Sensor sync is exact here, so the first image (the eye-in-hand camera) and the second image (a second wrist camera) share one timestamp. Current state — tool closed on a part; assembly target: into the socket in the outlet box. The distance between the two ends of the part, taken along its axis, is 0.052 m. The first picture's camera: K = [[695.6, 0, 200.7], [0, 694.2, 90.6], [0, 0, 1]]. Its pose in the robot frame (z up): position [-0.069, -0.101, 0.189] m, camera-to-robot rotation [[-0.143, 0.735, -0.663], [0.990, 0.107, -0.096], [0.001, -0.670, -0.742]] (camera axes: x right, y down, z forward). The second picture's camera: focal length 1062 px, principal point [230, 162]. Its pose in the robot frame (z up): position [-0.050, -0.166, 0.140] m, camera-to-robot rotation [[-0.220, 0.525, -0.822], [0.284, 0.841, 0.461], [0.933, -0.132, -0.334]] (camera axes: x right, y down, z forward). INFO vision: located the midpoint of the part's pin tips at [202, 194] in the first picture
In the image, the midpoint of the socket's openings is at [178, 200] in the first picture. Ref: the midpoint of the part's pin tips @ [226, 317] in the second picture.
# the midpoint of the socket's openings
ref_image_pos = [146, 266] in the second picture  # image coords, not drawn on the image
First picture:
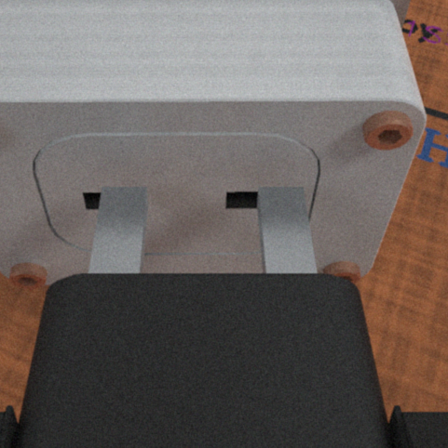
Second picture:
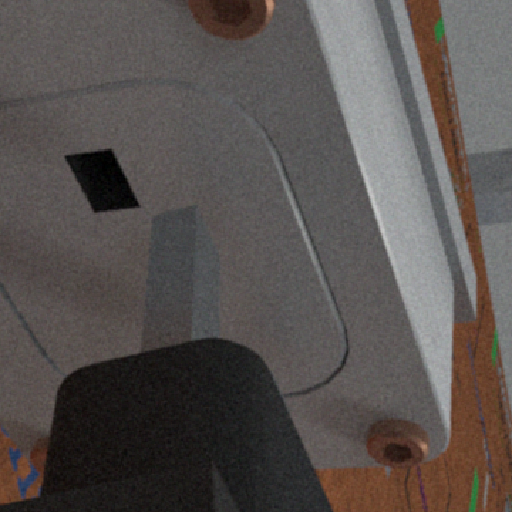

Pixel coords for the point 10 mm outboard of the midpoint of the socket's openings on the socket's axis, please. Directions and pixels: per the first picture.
[176, 258]
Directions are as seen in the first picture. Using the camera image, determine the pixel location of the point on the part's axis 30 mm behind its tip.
[203, 393]
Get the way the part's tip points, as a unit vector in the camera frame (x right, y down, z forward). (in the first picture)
[0.00, -0.60, 0.80]
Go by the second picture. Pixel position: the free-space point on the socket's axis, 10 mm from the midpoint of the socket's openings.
[120, 346]
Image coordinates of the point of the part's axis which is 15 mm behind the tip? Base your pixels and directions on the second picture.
[226, 448]
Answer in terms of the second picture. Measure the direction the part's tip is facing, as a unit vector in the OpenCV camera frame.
[0.00, -0.60, 0.80]
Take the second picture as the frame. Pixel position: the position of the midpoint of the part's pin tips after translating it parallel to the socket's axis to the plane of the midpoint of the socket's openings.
[234, 285]
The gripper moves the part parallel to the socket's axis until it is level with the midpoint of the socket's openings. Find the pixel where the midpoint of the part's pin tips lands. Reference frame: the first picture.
[202, 171]
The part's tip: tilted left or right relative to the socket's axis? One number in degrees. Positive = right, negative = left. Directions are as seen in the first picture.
0
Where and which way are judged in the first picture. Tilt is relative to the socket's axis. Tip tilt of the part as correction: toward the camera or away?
As correction, the tip should be tilted 11° toward the camera.
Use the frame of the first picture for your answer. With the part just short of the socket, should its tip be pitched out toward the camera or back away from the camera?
Out toward the camera
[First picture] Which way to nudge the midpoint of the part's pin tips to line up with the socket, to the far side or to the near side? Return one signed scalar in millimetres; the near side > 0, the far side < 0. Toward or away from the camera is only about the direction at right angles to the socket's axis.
-7.9
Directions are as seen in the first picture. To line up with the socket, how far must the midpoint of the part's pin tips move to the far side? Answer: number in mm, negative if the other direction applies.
7.9
